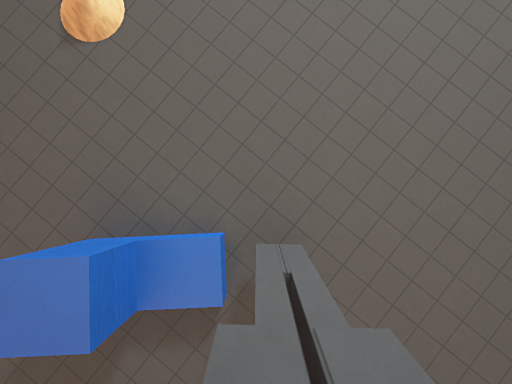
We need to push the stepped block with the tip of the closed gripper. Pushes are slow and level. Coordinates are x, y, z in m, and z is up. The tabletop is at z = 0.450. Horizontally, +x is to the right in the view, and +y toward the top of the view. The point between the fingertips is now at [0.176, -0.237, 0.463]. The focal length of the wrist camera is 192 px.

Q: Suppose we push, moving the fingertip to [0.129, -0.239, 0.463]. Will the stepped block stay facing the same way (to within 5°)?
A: Yes

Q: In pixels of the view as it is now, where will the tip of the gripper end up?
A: [205, 257]

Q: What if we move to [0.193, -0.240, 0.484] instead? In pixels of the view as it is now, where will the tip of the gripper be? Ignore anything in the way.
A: [313, 273]
